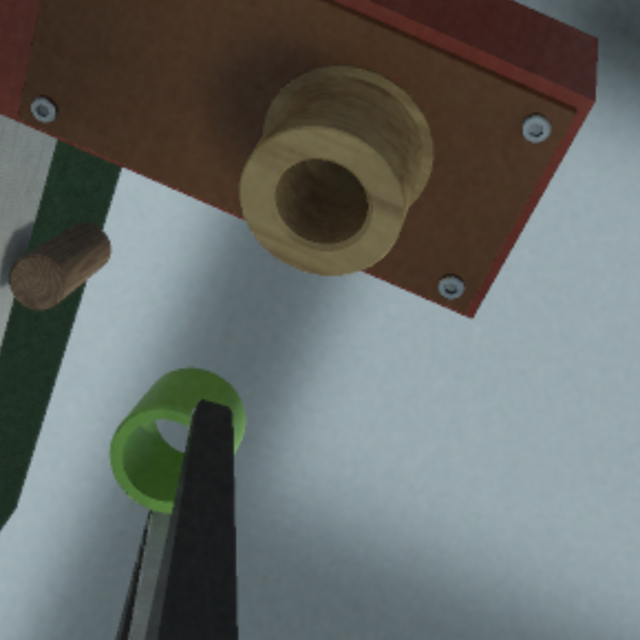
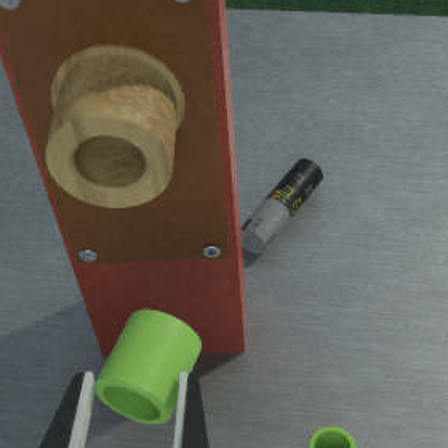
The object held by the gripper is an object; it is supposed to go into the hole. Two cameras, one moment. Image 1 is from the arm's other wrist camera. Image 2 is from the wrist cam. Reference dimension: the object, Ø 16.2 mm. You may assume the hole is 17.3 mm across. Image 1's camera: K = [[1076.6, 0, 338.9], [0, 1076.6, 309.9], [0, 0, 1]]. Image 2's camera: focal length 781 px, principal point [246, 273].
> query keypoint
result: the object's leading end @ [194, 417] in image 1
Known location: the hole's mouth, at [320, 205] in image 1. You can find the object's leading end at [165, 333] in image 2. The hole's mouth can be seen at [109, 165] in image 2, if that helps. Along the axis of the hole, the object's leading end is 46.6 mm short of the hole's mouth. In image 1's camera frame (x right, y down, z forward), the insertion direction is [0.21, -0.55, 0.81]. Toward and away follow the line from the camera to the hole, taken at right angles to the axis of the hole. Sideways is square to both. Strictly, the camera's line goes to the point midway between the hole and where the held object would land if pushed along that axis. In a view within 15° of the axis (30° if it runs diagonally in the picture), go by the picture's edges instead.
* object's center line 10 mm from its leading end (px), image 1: [177, 442]
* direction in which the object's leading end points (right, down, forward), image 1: [0.10, -0.25, 0.96]
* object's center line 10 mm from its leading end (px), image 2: [146, 373]
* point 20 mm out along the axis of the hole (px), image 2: [100, 227]
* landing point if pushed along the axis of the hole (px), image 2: [176, 175]
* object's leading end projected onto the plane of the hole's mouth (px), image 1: [272, 262]

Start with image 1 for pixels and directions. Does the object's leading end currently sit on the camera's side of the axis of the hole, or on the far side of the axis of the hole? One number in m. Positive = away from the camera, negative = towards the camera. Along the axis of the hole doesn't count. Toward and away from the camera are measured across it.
0.016

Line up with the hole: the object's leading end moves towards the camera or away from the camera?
towards

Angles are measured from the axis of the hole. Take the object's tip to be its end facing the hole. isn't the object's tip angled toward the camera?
no

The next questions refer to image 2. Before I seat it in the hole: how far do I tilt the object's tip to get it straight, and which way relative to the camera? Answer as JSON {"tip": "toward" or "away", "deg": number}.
{"tip": "away", "deg": 6}

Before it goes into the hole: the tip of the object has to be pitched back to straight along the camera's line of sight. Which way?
Away from the lens
